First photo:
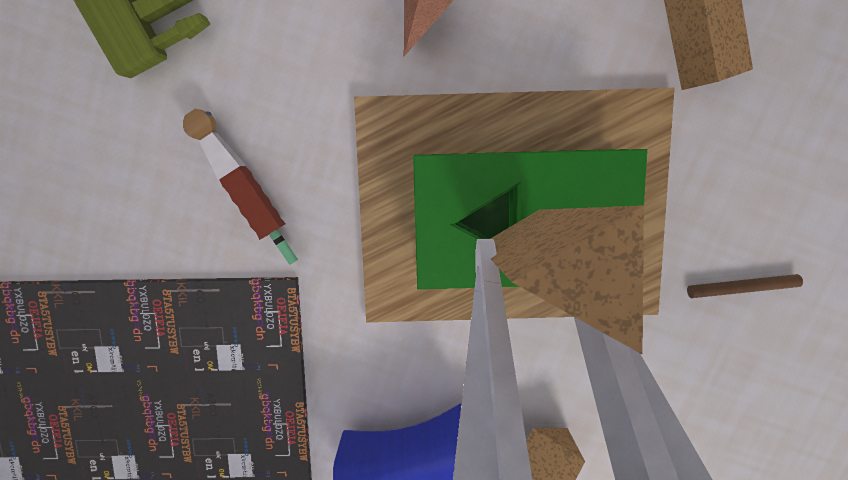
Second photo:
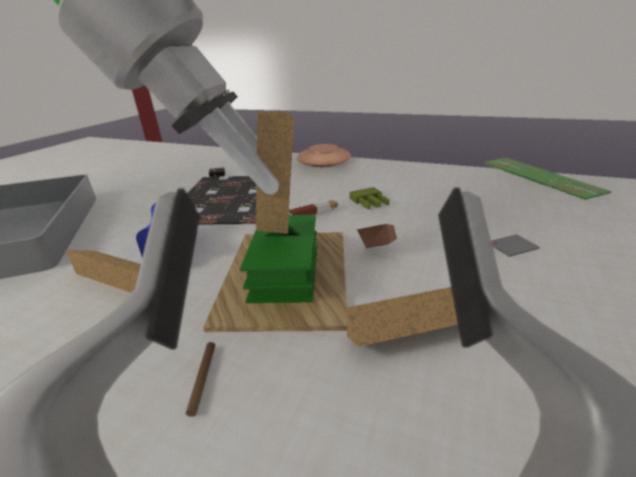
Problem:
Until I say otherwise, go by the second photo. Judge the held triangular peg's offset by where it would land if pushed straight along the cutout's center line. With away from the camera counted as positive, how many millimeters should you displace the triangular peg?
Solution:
4.9 mm

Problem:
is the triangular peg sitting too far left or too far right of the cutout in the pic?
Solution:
too far left

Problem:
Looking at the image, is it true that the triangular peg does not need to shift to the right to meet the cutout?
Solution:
No

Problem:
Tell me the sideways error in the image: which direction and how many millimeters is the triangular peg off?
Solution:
Left, 7.6 mm

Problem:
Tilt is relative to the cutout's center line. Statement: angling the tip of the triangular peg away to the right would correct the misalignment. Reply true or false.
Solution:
true
